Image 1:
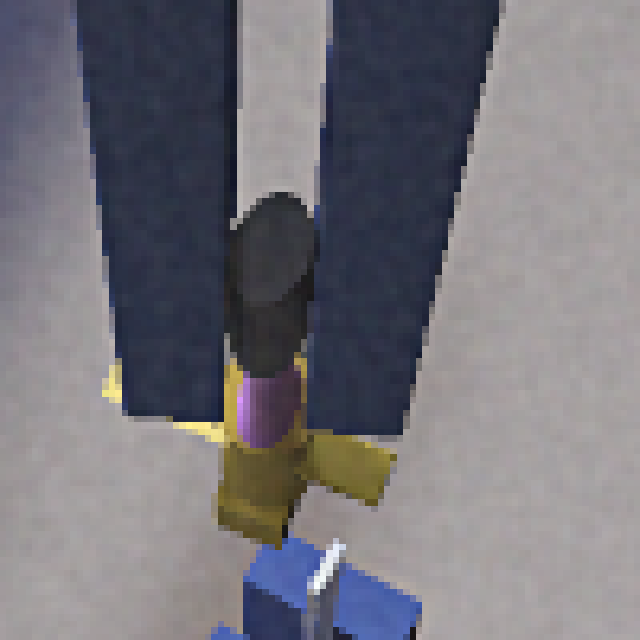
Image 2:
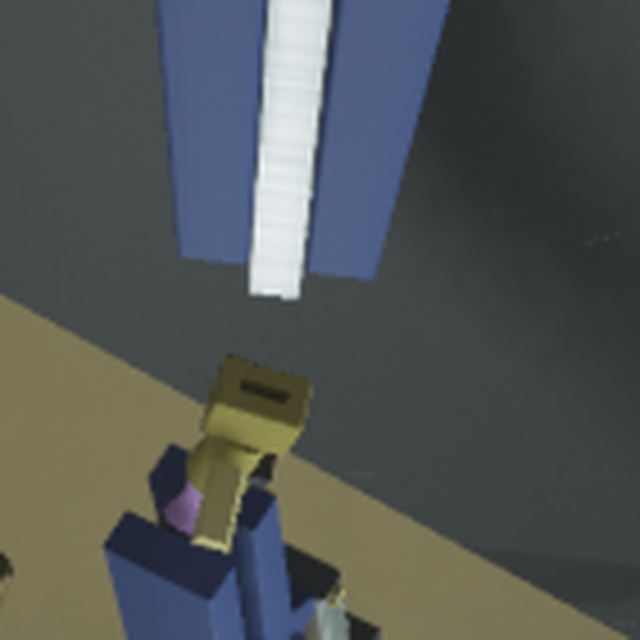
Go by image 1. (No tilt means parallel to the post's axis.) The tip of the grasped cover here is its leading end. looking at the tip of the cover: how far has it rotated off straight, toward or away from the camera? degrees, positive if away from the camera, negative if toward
+12°
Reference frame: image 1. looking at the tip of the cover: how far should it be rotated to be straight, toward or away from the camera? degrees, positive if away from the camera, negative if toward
-12°
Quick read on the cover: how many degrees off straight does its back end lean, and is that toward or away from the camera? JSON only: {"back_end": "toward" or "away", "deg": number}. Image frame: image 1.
{"back_end": "toward", "deg": 12}
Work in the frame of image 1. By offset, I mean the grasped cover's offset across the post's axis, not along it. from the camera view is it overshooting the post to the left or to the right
to the left
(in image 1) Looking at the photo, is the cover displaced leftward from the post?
Yes
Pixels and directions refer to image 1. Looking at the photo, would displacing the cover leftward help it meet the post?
No
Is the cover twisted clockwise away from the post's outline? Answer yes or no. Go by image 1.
No
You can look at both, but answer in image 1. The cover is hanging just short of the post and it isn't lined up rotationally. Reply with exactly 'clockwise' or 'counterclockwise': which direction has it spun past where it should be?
counterclockwise
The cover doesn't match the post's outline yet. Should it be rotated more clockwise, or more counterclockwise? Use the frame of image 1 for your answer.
It should be rotated more clockwise.
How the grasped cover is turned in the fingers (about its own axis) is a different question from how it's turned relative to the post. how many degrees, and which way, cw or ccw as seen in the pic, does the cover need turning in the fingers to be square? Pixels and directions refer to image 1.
18° ccw
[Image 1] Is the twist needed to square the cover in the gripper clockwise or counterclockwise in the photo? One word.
counterclockwise
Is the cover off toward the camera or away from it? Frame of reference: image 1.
away
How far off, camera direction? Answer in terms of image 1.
3 mm too far from the camera.
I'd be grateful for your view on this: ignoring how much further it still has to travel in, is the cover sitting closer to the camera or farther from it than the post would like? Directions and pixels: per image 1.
farther
